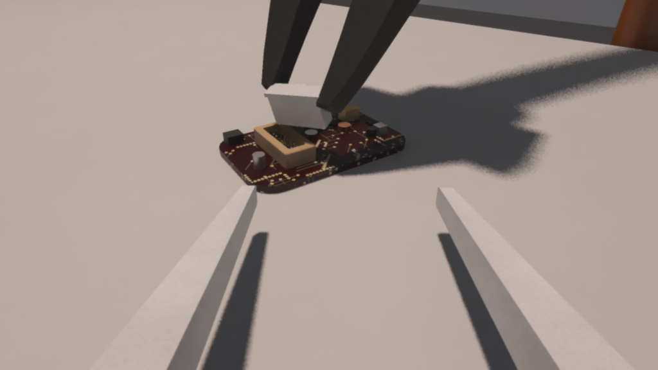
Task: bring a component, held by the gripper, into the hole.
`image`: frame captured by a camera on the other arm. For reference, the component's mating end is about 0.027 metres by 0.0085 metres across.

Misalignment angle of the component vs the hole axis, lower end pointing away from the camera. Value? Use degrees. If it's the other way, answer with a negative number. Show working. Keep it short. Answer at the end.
Lower end at (304, 121)
10 mm back along its center line: (298, 103)
If it were straight, that would be at (303, 101)
The difference has a component of 1.2 px toward the camera
At about 0.78 px/mm, that's 1.2 / 0.78 = 1.5 mm
Its upper end leans asin(1.5 / 10) = 9° that way, so its lower end points away from the camera
Answer: 9
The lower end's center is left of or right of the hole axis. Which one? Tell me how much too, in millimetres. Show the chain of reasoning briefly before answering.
Lower end at (304, 121), hole at (283, 135)
Gap along the axis ≈ 6.8 mm
Pushed straight in, it lands at (304, 134)
Its miss has a component of 21.3 px right
Scale that way ≈ 2.09 px/mm
Offset = 21.3 / 2.09 = 10.2 mm
Answer: Right, 10.2 mm
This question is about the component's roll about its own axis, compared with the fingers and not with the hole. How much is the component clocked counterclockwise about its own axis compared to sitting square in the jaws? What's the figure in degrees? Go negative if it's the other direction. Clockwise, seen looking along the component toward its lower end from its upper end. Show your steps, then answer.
Across its lower end, its midline runs from (280, 119) to (329, 124)
Square in the fingers, that would run from (284, 115) to (325, 128)
So it's rolled about 15° counterclockwise
Answer: 15
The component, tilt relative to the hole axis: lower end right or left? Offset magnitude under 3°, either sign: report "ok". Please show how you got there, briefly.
Lower end at (304, 121)
10 mm back along its center line: (298, 103)
If it were straight, that would be at (303, 101)
The difference has a component of 4.7 px left
At about 2.19 px/mm, that's 4.7 / 2.19 = 2.1 mm
Its upper end leans asin(2.1 / 10) = 12° that way, so its lower end points right
Answer: Right
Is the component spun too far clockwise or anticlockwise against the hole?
anticlockwise
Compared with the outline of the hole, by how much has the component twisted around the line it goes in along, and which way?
Anticlockwise, 30°.
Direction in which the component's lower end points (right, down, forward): [0.20, 0.72, 0.66]
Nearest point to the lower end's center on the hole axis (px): (282, 122)
